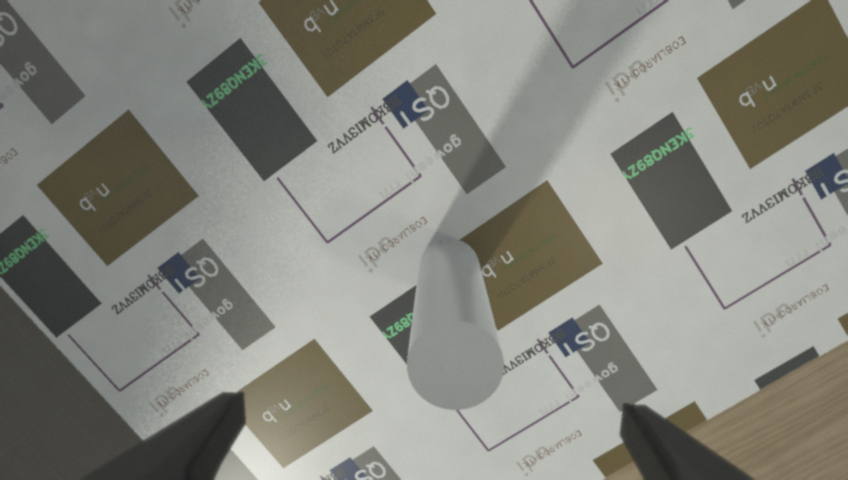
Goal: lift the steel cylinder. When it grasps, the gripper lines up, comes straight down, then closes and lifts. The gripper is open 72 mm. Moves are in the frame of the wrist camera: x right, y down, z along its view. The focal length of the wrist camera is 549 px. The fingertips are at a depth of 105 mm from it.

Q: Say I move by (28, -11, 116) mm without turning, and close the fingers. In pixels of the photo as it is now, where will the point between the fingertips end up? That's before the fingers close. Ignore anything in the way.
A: (496, 296)

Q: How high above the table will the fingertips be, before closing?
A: 83 mm

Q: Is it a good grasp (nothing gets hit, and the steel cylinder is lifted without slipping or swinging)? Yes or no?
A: No

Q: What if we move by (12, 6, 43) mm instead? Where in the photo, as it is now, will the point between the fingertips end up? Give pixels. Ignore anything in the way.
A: (475, 385)

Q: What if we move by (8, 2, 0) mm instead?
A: (473, 422)

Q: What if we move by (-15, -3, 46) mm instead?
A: (373, 349)

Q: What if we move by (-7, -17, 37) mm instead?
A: (402, 304)

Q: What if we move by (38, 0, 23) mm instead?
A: (592, 381)

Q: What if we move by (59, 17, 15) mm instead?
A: (700, 466)

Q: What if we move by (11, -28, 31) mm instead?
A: (472, 262)
